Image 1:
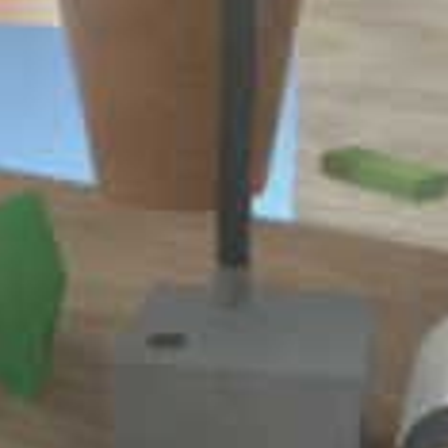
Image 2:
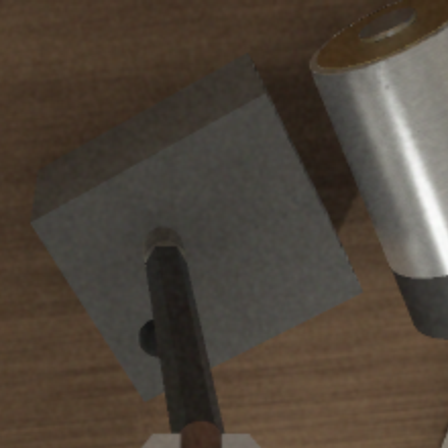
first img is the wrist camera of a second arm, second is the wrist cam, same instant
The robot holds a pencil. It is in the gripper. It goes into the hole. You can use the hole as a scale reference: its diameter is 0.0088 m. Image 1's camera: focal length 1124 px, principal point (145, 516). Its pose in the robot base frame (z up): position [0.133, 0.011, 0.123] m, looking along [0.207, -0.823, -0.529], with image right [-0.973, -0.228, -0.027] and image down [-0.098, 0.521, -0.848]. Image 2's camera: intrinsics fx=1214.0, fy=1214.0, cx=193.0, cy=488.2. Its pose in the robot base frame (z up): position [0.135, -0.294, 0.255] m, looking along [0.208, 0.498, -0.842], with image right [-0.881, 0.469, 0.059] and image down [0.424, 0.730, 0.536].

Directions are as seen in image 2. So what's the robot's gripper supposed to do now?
Shift the pencil 2.2 mm left and 20.6 mm to the far side. Then slide it straight in.
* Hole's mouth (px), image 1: (167, 340)
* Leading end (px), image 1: (232, 301)
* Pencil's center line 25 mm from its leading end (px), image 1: (235, 185)
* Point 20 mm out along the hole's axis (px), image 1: (166, 244)
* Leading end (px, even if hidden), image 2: (162, 244)
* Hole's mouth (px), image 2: (159, 337)
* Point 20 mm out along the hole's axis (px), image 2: (163, 383)
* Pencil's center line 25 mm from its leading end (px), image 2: (173, 300)
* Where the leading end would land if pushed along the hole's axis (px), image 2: (161, 240)
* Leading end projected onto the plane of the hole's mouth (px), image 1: (232, 311)
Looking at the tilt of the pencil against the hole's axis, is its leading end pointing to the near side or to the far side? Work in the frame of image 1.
Far side
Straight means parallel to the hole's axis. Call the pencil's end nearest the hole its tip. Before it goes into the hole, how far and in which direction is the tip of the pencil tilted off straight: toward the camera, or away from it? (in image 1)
3° away from the camera
